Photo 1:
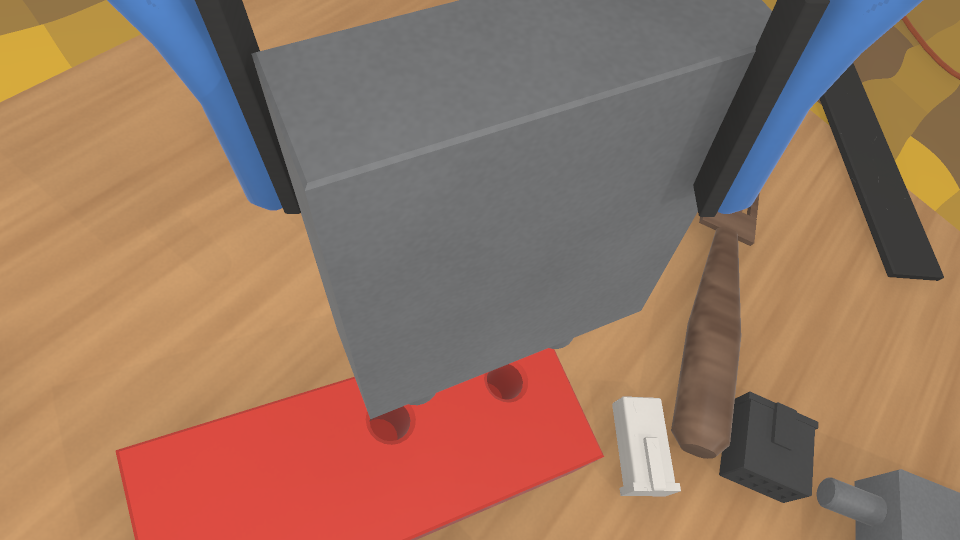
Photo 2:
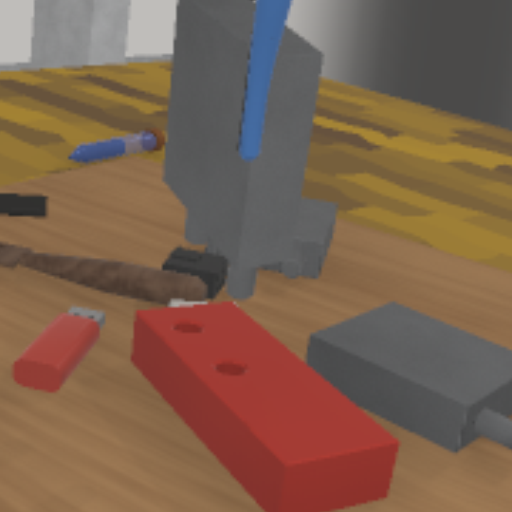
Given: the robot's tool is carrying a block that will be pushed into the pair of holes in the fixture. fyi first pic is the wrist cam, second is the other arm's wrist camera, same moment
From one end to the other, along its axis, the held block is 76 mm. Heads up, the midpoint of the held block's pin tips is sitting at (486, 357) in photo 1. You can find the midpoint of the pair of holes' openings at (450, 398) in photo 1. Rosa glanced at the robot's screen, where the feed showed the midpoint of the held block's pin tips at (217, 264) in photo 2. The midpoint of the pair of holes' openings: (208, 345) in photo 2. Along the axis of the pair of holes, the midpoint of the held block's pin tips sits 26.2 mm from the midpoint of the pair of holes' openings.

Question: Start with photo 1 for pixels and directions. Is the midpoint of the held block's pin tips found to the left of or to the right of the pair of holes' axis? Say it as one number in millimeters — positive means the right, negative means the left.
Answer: +0.1
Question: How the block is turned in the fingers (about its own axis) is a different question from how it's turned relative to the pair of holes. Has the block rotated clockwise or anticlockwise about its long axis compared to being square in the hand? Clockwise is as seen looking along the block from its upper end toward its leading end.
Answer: anticlockwise
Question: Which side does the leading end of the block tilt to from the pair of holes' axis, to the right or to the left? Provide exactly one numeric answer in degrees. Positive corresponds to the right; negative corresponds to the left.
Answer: +14
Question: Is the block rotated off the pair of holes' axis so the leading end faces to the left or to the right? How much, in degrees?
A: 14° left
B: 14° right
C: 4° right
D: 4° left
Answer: B
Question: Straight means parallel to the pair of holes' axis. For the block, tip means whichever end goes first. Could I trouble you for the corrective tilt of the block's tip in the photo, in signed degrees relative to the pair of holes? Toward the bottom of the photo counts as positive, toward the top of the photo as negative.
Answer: -2°
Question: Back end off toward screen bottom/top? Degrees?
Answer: Toward screen top, 2°
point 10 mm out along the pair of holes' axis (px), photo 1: (463, 384)
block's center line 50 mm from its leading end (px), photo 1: (509, 204)
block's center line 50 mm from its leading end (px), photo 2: (236, 109)
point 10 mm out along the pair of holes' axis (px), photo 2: (212, 315)
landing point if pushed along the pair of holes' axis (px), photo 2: (207, 345)
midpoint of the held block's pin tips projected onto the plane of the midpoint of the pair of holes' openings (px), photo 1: (451, 398)
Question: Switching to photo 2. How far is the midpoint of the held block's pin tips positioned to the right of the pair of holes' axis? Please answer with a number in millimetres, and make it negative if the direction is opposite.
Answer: -0.2
